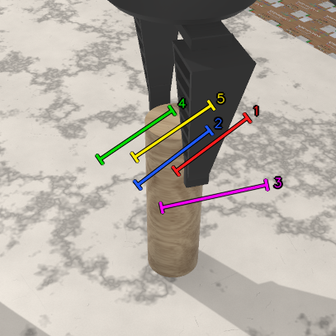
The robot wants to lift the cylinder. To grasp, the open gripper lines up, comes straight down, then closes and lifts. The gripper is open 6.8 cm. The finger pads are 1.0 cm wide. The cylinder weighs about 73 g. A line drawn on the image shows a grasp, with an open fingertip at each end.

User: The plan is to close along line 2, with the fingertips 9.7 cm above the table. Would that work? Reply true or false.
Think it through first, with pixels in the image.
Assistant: Open fingertips: (137, 185) and (209, 130)
Way in: clear.
The fingers overlap it by 2.2 cm from their tips.
Width at the pads: 3.6 cm
Once gripped, the pads press on it head-on.
Weight: about 73 g
Center of mass: (174, 196), 0.3 cm horizontally from the middle of where it's gripped
The pads can hold that.
Answer: true
